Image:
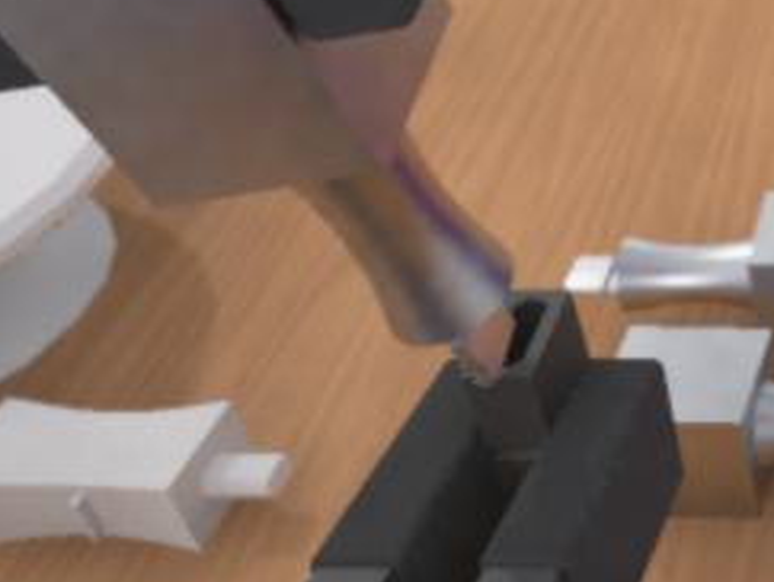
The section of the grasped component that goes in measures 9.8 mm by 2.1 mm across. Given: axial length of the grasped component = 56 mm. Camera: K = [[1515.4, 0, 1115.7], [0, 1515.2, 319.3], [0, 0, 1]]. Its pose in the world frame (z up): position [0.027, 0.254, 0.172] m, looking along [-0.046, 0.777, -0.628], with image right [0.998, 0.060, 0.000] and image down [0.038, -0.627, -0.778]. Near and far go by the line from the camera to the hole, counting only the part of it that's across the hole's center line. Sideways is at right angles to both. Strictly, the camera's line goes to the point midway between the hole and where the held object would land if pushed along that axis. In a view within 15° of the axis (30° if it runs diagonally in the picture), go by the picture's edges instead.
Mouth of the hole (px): [517, 331]
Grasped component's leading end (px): [497, 353]
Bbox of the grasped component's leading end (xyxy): [477, 318, 516, 388]
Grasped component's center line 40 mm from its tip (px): [271, 49]
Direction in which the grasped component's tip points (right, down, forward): [0.17, 0.66, 0.73]
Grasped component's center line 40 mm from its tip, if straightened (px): [377, 3]
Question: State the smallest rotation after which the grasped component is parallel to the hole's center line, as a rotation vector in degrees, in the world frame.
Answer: [-9, 10, 0]
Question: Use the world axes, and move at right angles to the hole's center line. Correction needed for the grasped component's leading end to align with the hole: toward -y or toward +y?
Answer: +y
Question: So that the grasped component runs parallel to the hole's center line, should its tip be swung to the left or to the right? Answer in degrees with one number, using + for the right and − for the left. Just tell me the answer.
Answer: -13
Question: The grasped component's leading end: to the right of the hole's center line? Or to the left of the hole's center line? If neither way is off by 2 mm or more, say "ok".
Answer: Left
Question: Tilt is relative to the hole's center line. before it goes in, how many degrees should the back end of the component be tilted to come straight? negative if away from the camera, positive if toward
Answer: -3°
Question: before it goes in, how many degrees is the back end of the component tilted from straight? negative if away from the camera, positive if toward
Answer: +3°
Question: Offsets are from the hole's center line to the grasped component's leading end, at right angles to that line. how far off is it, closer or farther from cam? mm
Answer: closer, 5.3 mm
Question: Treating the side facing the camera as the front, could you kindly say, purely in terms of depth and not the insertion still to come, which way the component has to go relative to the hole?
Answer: Toward the back
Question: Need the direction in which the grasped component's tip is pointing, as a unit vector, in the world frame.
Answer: [0.17, 0.17, -0.97]
